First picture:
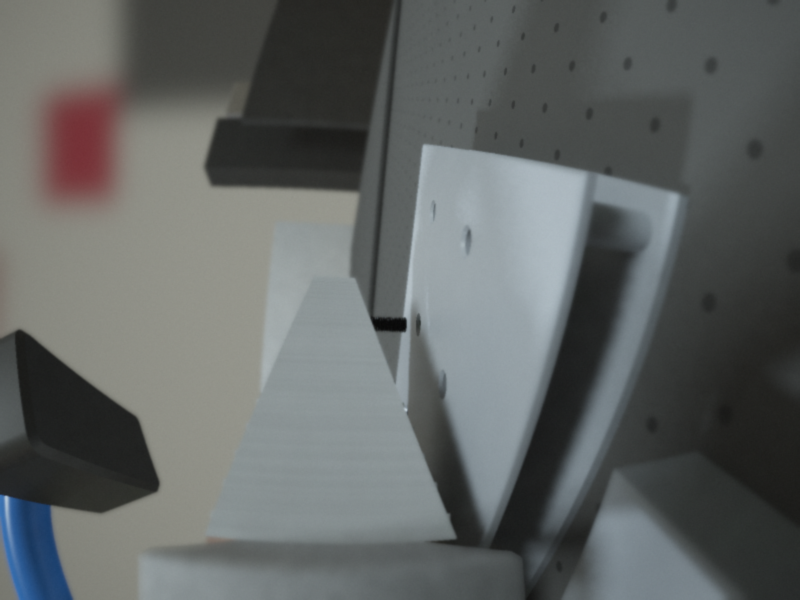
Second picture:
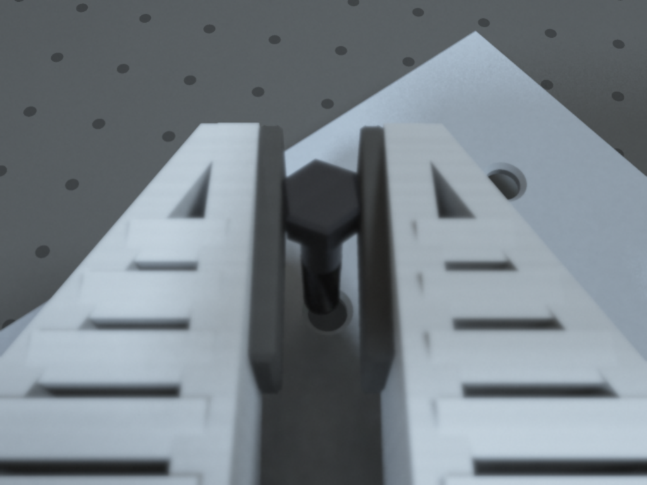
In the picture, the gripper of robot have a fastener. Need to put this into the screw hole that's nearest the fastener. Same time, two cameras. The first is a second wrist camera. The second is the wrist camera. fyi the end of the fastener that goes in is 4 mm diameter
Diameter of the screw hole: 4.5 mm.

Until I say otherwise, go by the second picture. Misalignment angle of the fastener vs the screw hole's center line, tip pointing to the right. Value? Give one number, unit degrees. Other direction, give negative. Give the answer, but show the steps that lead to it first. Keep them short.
Tip at [321, 298]
20 mm back along its center line: [321, 206]
If it were straight, that would be at [323, 206]
The difference has a component of 2.5 px to the left
At about 12.12 px/mm, that's 2.5 / 12.12 = 0.2 mm
Its tail end leans asin(0.2 / 20) = 1° that way, so its tip points to the right
Answer: 1
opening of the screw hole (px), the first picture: [418, 324]
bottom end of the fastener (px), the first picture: [405, 324]
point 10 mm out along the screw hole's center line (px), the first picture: [377, 323]
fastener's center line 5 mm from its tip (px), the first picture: [385, 324]
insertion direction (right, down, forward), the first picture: [0.99, 0.04, 0.16]
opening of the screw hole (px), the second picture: [327, 310]
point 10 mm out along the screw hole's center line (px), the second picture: [329, 273]
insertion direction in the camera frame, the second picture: [-0.01, 0.46, 0.89]
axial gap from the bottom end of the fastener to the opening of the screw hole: 3.0 mm
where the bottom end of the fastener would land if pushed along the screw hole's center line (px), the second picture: [321, 309]
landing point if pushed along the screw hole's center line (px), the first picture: [417, 325]
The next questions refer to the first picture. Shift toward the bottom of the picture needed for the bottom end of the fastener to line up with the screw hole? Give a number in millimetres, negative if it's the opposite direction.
-0.2
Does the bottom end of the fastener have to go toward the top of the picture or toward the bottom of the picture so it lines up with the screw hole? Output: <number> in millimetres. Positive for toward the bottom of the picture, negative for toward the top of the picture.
-0.2
